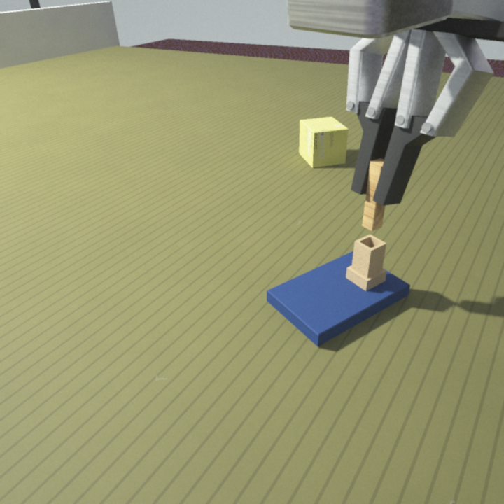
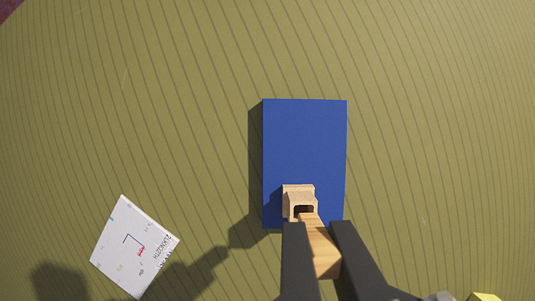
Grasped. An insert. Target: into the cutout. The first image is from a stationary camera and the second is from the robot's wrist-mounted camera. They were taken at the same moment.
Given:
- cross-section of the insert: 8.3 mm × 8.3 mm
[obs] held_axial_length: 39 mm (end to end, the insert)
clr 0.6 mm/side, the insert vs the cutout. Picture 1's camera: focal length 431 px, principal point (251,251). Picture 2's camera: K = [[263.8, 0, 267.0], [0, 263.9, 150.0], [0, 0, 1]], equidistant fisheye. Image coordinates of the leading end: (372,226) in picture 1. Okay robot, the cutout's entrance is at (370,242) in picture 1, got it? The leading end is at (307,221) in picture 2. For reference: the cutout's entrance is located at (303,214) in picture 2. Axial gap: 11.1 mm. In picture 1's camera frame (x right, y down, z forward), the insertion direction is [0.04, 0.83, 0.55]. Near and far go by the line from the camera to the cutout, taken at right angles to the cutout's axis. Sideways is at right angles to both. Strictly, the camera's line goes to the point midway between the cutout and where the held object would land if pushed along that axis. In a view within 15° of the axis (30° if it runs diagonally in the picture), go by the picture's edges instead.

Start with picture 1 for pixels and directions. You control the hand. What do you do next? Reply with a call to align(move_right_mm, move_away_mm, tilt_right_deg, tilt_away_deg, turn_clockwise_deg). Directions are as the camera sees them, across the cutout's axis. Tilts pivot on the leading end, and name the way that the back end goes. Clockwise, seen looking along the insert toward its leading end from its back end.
align(0.4, 0.3, 0, 0, 0)
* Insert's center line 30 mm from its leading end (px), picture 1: (378,177)
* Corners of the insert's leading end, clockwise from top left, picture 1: (361,225), (371,221), (382,226), (372,231)
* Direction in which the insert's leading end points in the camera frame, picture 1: [0.03, 0.83, 0.55]
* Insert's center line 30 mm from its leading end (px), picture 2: (320,254)
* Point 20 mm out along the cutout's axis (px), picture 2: (310,230)
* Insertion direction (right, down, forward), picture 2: [0.00, -0.09, 1.00]
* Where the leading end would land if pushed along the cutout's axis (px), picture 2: (303,213)
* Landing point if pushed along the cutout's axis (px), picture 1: (369,242)
